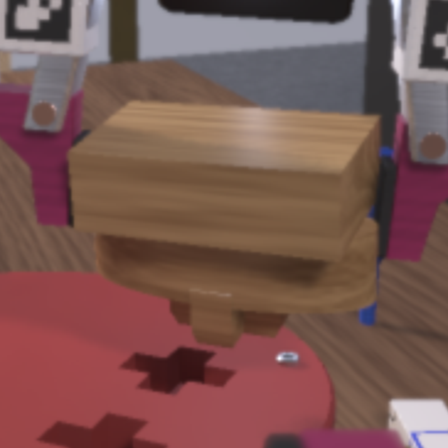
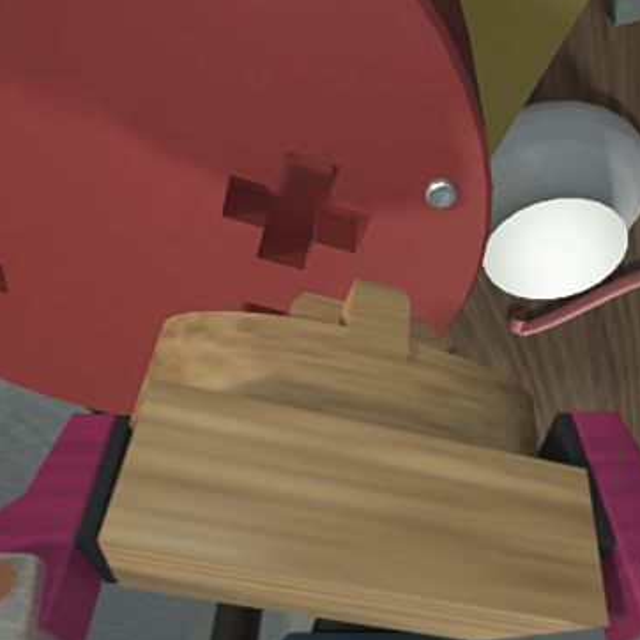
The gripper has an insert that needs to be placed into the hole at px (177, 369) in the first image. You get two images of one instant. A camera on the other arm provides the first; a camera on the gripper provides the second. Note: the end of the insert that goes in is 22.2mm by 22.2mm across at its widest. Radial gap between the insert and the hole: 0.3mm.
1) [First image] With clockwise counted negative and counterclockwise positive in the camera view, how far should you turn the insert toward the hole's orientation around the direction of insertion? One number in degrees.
-1.9°

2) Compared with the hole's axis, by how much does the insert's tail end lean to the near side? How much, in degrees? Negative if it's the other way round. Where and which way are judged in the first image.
+6.0

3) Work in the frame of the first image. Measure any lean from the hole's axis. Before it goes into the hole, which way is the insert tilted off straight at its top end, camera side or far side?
Camera side

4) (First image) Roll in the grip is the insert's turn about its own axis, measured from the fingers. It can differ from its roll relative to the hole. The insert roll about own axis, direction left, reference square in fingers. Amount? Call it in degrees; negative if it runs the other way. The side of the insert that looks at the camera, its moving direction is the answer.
+15.3

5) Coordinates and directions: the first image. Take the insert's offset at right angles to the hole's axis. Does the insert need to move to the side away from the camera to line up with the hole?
Yes

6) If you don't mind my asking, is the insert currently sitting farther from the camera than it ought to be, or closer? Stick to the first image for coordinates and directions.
closer

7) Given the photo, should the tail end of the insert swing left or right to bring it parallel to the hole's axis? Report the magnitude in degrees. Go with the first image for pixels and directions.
2.3 degrees right

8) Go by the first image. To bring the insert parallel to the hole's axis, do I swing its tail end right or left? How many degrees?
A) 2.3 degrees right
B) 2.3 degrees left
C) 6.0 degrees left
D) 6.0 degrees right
A

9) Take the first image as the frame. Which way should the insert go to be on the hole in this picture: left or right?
left

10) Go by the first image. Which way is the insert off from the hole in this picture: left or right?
right

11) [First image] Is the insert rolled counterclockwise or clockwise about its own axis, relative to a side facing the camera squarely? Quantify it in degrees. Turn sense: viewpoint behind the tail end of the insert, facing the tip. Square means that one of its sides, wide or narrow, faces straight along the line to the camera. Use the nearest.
19.4 degrees clockwise
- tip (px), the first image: [231, 322]
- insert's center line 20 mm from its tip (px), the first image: [228, 229]
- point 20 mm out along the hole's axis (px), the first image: [176, 278]
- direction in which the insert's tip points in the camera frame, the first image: [0.10, 0.92, 0.38]
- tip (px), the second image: [360, 319]
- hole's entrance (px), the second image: [295, 216]
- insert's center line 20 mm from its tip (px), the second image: [347, 443]
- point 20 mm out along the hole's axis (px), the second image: [277, 310]
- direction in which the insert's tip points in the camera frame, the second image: [0.11, -0.82, 0.57]
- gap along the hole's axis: 14.2 mm
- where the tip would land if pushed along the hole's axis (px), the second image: [364, 255]
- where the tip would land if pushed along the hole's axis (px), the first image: [230, 388]
